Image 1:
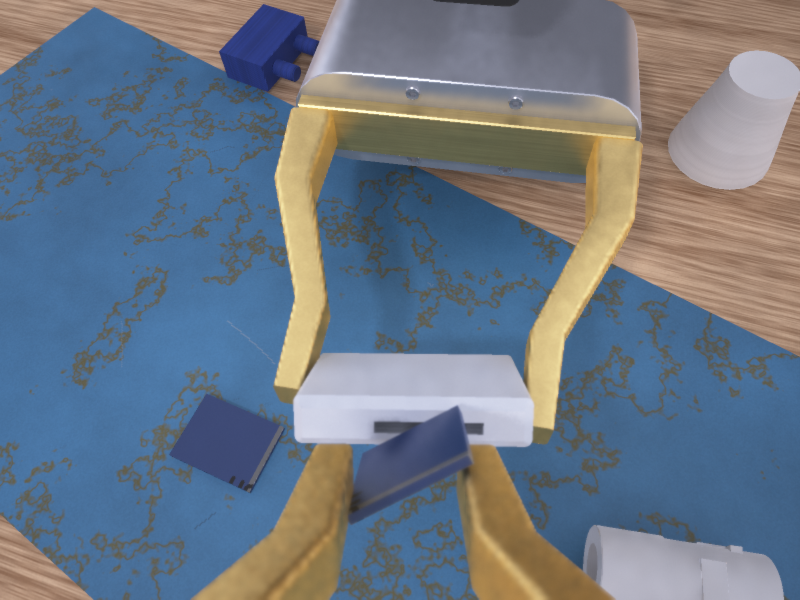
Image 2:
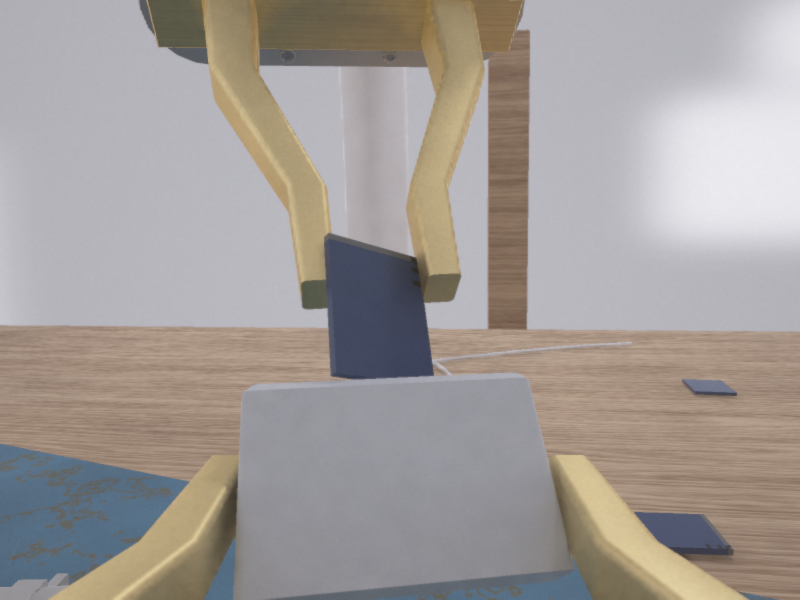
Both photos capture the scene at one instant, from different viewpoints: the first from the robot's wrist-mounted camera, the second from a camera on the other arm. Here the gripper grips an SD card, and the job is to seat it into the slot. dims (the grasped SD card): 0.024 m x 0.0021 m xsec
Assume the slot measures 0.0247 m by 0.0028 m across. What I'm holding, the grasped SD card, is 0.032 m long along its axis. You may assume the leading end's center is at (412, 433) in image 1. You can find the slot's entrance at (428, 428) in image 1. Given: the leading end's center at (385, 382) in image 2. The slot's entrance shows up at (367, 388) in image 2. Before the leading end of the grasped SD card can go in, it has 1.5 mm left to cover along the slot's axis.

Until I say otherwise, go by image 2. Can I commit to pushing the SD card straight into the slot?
No. Swing the SD card's rear end 6.0° further from the camera, pivoting on its leading end. Twist it 28.1° clockwise, as seen from its rear end. Shift the SD card 3.6 mm to the left and 1.0 mm nearer to the camera. Then slide it straight in.

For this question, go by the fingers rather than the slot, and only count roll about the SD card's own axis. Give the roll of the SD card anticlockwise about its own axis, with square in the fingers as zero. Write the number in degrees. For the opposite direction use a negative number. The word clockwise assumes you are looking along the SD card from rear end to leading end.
27.9
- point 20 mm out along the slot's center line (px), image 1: (429, 469)
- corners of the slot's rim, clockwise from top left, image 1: (374, 421), (483, 423), (483, 434), (374, 433)
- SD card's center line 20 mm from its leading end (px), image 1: (410, 465)
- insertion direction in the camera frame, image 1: [0.04, -0.19, 0.98]
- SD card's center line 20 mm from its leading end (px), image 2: (377, 294)
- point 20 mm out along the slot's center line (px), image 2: (360, 304)
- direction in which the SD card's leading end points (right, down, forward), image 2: [0.10, 0.89, -0.45]
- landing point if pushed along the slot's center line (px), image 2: (386, 389)
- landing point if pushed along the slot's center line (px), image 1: (412, 430)

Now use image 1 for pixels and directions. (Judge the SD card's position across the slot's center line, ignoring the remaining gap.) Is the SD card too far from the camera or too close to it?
Too far from the camera, by 0.7 mm.
